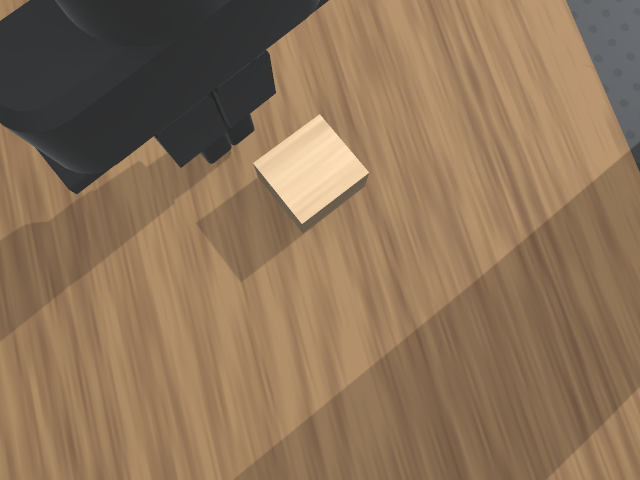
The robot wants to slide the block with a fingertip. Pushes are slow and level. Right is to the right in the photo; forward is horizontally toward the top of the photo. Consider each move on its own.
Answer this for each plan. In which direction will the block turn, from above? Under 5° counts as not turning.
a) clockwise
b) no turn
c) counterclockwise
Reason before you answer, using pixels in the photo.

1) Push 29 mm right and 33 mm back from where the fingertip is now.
Center of mass: (311, 175)
Path: (220, 133) to (285, 205)
Looking along the push, its line passes 17 mm right of the center of mass.
Pushing on the right turns it counterclockwise.
Answer: c

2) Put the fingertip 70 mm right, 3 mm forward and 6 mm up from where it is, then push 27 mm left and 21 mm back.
Center of mass: (311, 175)
Path: (379, 121) to (317, 167)
The line of the push goes through the center of mass.
That leaves almost no lever to turn it.
Answer: b

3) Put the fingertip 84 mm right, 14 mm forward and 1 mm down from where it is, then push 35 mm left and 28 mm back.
Center of mass: (311, 175)
Path: (408, 105) to (330, 164)
The line of the push goes through the center of mass.
That leaves almost no lever to turn it.
Answer: b

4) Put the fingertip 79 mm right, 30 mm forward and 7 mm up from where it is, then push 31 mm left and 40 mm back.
Center of mass: (311, 175)
Path: (399, 64) to (330, 148)
The line of the push goes through the center of mass.
That leaves almost no lever to turn it.
Answer: b

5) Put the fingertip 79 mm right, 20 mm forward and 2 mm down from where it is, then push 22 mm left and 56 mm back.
Center of mass: (311, 175)
Path: (396, 94) to (349, 214)
Looking along the push, its line passes 21 mm left of the center of mass.
Pushing on the left turns it clockwise.
Answer: a
